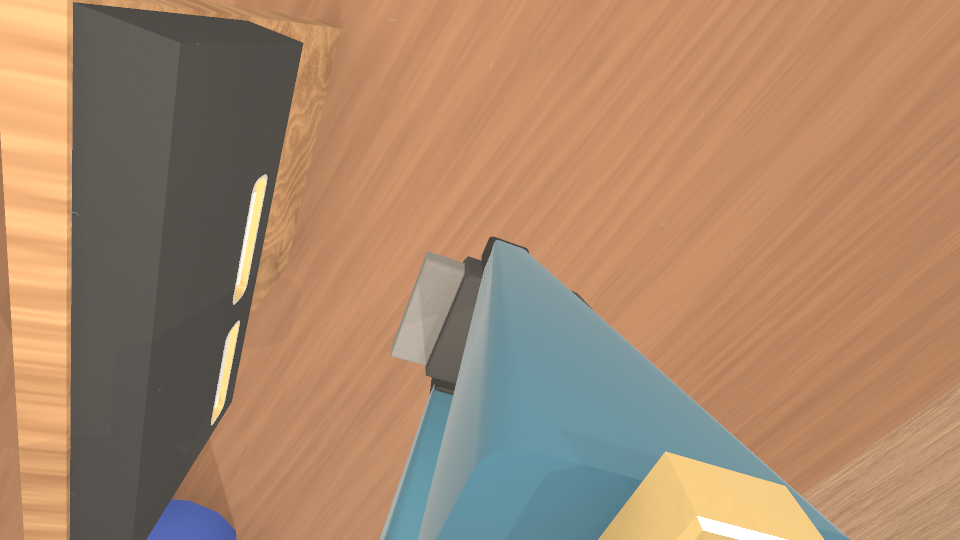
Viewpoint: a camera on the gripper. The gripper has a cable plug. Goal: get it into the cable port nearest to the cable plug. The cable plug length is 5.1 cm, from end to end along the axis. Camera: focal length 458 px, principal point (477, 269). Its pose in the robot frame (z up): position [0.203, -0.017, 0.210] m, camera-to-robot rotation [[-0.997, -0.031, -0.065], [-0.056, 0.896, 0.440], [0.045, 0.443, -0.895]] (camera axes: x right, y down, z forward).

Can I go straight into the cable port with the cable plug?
No. Move the cable plug 3.7 mm toward the top of the picture and 5.9 mm to the near side. Then push it straight in.
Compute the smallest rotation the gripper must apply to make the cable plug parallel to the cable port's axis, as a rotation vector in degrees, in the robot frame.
[0, 0, 0]
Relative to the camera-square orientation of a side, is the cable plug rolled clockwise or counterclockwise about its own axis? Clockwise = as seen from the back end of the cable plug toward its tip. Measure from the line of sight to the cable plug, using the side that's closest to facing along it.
counterclockwise
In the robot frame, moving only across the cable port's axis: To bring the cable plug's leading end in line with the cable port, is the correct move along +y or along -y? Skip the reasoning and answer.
-y
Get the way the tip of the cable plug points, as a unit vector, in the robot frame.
[0.95, -0.31, 0.00]
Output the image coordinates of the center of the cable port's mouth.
(249, 241)
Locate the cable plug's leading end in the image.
(408, 304)
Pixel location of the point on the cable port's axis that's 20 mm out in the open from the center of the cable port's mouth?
(330, 266)
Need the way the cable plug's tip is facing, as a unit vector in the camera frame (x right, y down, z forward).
[-0.93, -0.31, -0.20]
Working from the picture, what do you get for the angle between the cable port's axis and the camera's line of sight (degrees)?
75
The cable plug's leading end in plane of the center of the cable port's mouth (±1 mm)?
no
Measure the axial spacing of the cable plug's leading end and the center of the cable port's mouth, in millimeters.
42.1
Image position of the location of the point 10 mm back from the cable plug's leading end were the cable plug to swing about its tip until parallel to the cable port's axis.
(442, 315)
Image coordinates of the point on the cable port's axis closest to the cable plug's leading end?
(413, 292)
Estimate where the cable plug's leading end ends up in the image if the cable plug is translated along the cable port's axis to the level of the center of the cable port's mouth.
(250, 257)
